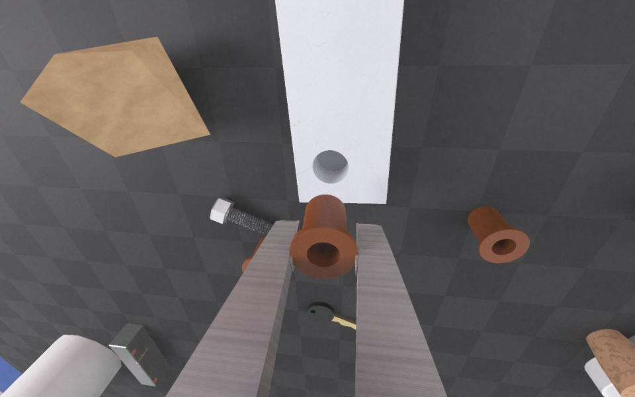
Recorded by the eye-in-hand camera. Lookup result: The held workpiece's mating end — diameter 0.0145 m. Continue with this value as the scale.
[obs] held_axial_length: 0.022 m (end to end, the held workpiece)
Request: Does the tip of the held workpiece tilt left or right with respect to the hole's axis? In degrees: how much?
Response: 4 degrees left
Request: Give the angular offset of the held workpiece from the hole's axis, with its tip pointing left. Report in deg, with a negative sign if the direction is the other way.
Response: 4
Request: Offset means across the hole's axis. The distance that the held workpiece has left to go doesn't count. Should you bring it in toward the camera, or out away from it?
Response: In toward the camera
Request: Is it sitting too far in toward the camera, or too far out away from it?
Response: Too far out away from it
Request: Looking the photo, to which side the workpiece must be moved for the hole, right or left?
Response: Left
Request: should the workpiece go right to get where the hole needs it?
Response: no
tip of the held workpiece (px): [325, 211]
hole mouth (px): [330, 167]
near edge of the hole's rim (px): [333, 150]
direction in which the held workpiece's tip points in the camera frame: [0.05, -0.52, 0.85]
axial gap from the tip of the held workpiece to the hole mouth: 18.8 mm
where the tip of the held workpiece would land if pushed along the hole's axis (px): [330, 187]
